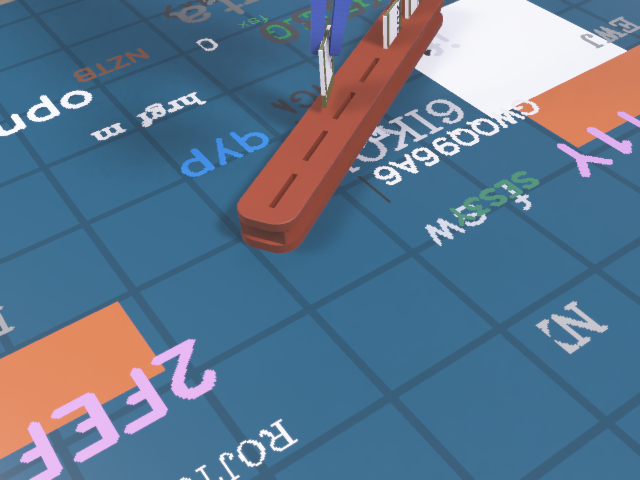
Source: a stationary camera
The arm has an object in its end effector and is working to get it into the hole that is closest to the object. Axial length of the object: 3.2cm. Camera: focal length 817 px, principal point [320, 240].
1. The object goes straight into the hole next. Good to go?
Not yet. Turn the object 13° clockwise, as seen from its tail end. Shift the object 7.6 mm right and 4.5 mm toward the camera. Then guide it straight in.
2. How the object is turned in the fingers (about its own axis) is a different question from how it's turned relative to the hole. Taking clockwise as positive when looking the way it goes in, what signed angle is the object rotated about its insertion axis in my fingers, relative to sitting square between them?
13°
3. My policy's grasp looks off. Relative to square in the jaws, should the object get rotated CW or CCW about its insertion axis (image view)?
CCW
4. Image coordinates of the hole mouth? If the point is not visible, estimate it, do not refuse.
[344, 105]
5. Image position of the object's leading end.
[328, 94]
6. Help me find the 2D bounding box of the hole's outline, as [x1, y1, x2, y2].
[331, 91, 356, 119]
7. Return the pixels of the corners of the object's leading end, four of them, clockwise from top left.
[330, 81], [334, 81], [326, 108], [322, 107]
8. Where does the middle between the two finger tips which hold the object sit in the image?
[324, 52]
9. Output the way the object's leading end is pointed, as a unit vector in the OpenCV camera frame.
[0.06, 0.73, 0.69]
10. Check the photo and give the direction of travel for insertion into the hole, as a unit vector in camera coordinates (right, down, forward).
[0.06, 0.73, 0.69]
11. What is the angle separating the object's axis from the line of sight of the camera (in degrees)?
57°
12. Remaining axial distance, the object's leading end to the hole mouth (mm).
4.1 mm
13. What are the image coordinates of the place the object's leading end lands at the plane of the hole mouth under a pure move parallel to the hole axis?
[328, 101]
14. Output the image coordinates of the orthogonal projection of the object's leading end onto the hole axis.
[343, 98]
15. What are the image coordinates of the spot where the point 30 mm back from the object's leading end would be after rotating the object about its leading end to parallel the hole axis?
[325, 41]
